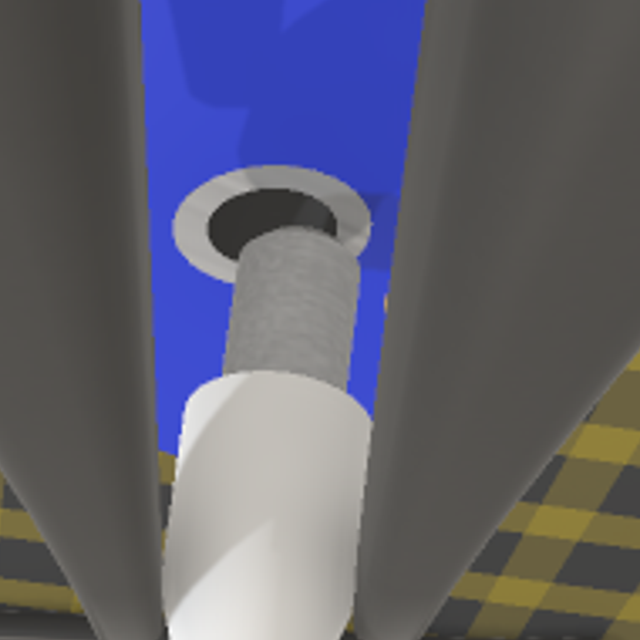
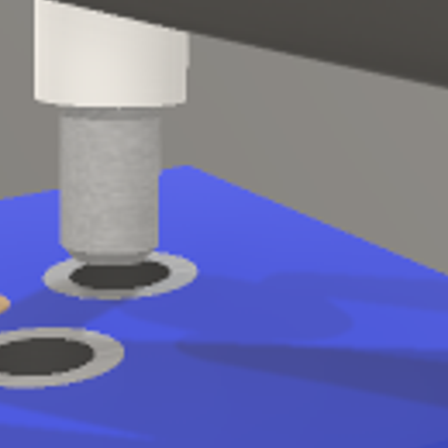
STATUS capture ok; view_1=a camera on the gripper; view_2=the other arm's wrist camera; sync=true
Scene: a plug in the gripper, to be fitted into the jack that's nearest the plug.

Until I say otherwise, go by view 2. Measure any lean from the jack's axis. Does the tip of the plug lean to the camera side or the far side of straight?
It leans to the camera side, by 6°.
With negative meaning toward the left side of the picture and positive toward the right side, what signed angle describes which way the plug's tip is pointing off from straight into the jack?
-4°
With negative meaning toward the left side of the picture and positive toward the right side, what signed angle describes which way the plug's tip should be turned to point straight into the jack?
+4°
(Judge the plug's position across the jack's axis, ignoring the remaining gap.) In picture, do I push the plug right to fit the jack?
Yes
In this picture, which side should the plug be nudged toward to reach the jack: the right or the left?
It should be nudged toward the right.
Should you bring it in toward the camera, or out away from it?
Out away from it
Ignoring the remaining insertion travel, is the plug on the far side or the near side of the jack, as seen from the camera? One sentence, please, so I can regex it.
It is on the near side.
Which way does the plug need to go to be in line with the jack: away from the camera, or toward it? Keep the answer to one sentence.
It needs to go away from the camera.
